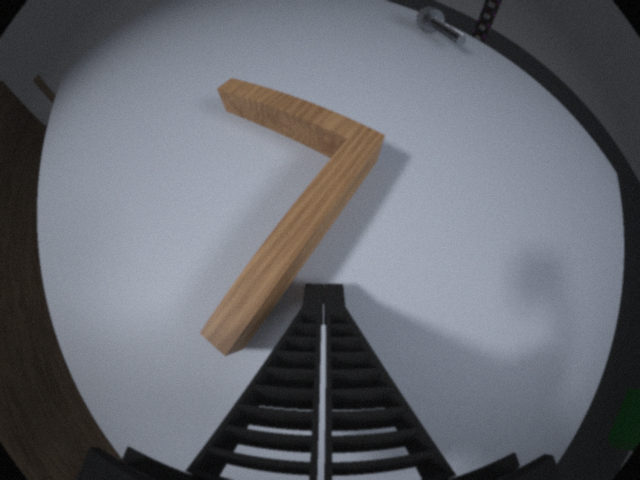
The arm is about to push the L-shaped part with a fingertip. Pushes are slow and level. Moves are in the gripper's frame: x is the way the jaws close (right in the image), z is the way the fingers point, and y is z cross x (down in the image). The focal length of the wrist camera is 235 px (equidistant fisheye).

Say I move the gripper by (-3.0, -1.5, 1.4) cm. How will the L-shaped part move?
It slides, and turns clockwise by about 15° (seen from above).
